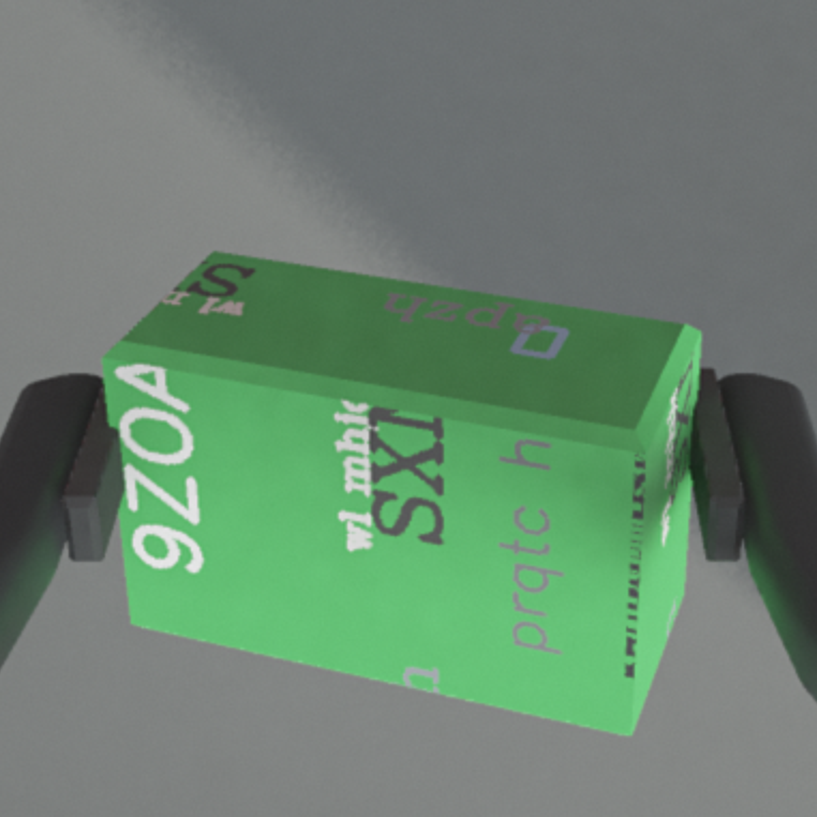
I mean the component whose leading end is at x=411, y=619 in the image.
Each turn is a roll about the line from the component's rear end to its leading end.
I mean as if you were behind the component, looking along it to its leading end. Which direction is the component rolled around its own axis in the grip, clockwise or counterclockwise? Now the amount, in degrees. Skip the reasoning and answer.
clockwise, 18.4 degrees
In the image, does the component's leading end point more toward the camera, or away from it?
away
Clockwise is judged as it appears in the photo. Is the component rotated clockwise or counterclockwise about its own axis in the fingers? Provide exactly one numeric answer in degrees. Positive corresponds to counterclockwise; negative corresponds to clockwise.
-18.4
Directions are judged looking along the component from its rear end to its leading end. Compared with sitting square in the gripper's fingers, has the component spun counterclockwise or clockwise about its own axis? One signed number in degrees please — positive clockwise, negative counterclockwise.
+18.4
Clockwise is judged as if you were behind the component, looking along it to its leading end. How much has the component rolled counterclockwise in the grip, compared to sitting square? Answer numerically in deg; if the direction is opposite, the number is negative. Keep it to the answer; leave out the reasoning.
-18.4
